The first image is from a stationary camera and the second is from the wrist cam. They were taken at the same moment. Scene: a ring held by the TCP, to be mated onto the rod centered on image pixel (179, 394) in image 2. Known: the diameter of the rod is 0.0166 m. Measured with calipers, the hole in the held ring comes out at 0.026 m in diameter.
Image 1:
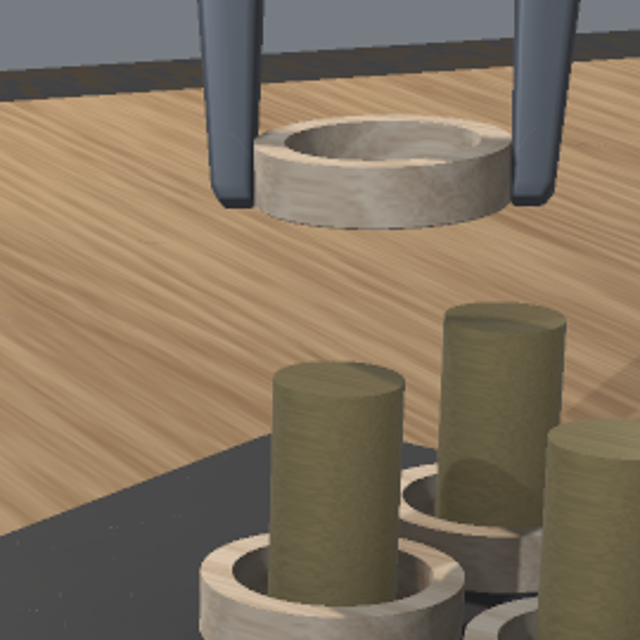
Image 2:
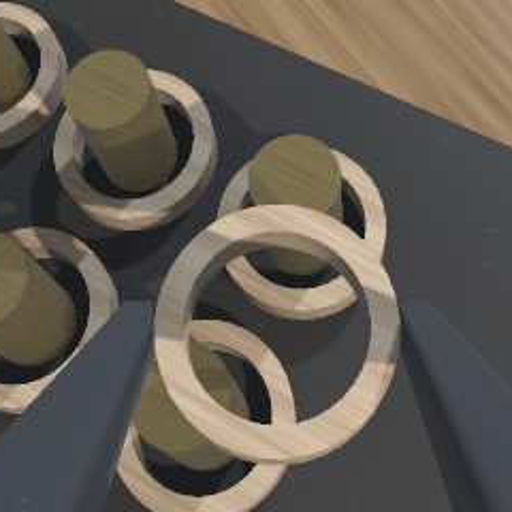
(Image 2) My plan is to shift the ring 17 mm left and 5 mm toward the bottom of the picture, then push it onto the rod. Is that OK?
Not yet. Swing the ring's rear end 2.8° left, pivoting on its leading end. Then make that move, and slide it straight on.
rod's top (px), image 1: (505, 317)
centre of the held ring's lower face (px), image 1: (383, 201)
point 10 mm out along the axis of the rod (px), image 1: (509, 244)
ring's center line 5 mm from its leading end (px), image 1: (382, 163)
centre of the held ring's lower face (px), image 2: (277, 335)
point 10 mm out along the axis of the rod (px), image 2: (169, 383)
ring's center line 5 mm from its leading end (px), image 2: (277, 328)
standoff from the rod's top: 16 mm
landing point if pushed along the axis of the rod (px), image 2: (284, 356)
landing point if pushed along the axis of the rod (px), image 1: (379, 319)
